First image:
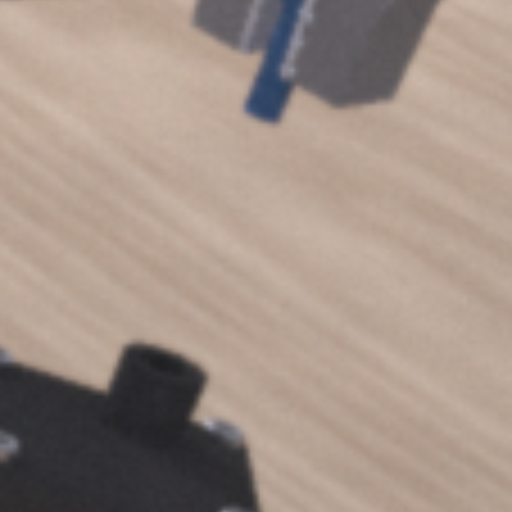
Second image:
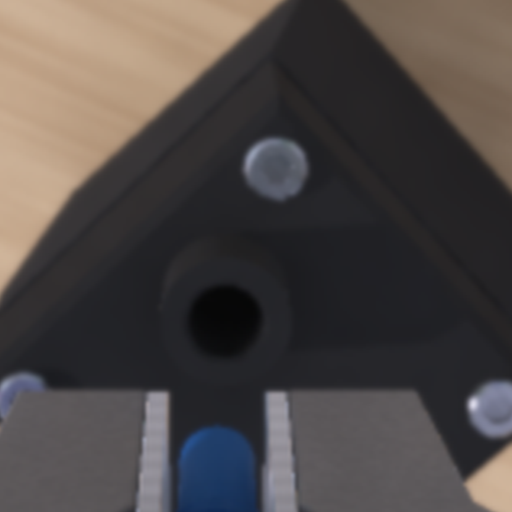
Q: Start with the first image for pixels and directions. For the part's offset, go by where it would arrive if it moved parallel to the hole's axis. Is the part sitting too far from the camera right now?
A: Yes
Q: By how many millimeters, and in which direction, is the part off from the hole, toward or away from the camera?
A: 0.7 mm away from the camera
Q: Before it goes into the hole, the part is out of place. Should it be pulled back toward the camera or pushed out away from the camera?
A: Pulled back
